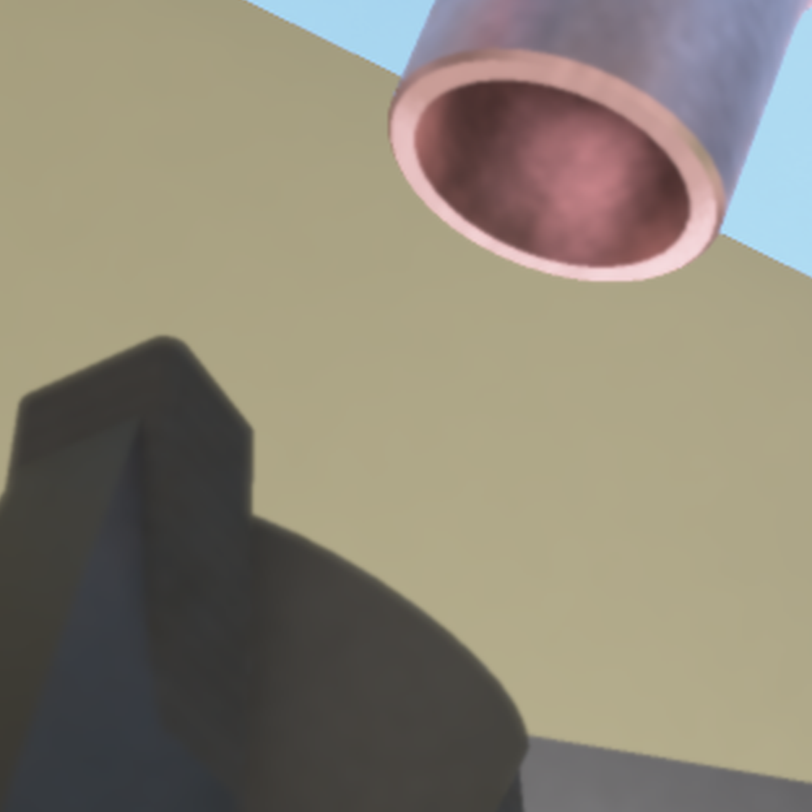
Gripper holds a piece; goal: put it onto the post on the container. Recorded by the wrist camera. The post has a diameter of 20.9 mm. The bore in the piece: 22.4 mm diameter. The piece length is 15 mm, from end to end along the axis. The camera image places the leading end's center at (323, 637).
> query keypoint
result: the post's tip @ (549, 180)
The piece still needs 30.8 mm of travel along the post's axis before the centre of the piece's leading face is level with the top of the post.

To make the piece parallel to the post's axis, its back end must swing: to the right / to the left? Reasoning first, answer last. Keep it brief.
Leading end at (323, 637)
10 mm back along its center line: (230, 787)
If it were straight, that would be at (255, 801)
The difference has a component of 28.5 px to the left
At about 18.42 px/mm, that's 28.5 / 18.42 = 1.5 mm
Its back end leans asin(1.5 / 10) = 9° that way, so its leading end points to the right
So: right
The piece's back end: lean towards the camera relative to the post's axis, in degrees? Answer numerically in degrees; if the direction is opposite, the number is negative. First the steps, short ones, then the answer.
If it were straight, the piece would be seen about 75° from end-on
It's seen about 73° from end-on
Its back end leans 75 - 73 = 2° nearer to the camera, so its leading end points further from the camera
So: +2
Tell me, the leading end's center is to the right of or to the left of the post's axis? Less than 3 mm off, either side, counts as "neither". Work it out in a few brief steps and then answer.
Leading end at (323, 637), post at (549, 180)
Gap along the axis ≈ 30.8 mm
Pushed straight on, it lands at (510, 182)
Its miss has a component of 35.6 px to the left
Scale that way ≈ 16.69 px/mm
Offset = 35.6 / 16.69 = 2.1 mm
So: neither
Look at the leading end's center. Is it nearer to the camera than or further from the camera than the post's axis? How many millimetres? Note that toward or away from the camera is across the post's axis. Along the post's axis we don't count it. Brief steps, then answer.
Leading end at (323, 637), post at (549, 180)
Gap along the axis ≈ 30.8 mm
Pushed straight on, it lands at (510, 182)
Its miss has a component of 16.3 px further from the camera
Scale that way ≈ 9.56 px/mm
Offset = 16.3 / 9.56 = 1.7 mm
So: further, 1.7 mm
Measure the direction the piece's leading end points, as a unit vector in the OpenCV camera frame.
[0.50, -0.82, 0.27]
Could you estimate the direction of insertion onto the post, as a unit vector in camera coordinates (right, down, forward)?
[0.37, -0.90, 0.23]
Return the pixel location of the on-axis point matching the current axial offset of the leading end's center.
(361, 644)
